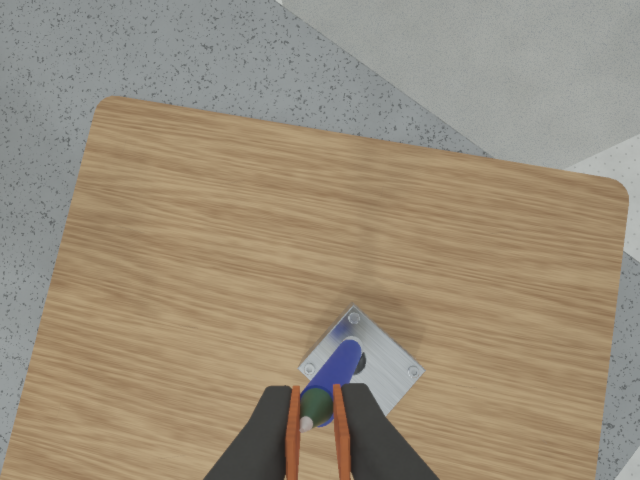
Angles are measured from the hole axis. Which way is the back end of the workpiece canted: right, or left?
It's canted left.

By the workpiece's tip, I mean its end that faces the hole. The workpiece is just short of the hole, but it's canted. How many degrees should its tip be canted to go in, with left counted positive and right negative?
+9°

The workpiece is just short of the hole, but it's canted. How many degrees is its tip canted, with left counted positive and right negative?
-9°

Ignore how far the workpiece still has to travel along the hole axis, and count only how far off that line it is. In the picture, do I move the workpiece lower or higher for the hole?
Move it lower in the picture.

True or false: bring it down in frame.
True

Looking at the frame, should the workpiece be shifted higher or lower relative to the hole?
Lower
